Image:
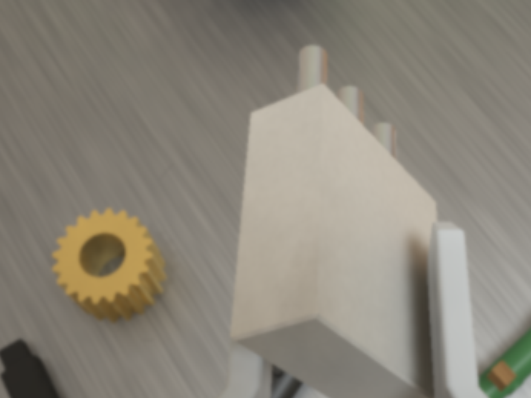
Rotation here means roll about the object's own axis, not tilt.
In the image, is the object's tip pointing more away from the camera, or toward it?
away
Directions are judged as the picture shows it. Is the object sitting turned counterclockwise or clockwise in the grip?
counterclockwise
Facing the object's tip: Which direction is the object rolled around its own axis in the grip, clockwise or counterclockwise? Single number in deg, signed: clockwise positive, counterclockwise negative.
31
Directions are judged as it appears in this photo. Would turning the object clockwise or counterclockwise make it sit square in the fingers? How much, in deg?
clockwise, 31°
